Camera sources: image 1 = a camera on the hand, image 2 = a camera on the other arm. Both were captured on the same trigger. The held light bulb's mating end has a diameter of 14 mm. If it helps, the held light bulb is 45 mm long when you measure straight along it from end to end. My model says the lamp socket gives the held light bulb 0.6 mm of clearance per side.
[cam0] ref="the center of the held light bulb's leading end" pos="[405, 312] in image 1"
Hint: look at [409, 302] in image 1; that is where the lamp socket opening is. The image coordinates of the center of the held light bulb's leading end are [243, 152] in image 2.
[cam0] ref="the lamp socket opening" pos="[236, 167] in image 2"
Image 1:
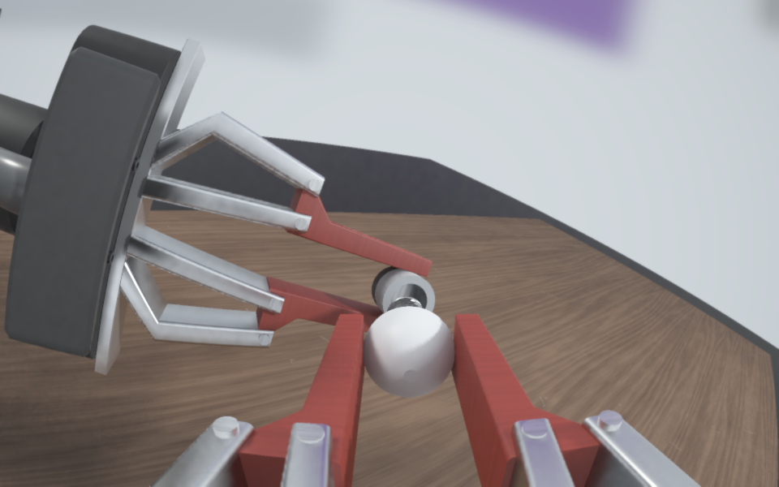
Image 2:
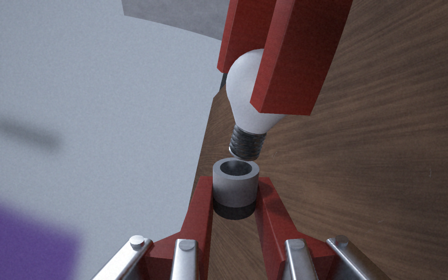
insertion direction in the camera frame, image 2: [-0.02, 0.93, 0.37]
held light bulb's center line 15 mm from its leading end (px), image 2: [252, 122]
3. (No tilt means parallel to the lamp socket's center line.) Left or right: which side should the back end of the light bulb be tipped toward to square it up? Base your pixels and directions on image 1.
Right
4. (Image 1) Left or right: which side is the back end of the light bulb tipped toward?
Left
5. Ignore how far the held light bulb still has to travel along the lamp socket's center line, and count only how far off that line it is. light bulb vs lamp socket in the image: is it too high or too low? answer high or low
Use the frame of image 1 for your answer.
low
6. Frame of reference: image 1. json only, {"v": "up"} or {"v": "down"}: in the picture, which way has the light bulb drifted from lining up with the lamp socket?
{"v": "down"}
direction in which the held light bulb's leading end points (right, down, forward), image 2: [-0.20, 0.82, 0.53]
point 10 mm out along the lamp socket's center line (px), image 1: [416, 308]
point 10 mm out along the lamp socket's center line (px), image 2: [237, 148]
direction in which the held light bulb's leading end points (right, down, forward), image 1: [0.00, -0.23, 0.97]
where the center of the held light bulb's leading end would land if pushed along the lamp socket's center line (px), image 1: [398, 306]
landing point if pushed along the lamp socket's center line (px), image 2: [242, 171]
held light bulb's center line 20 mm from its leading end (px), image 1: [407, 336]
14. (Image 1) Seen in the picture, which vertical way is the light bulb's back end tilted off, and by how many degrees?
Down, 6.2°
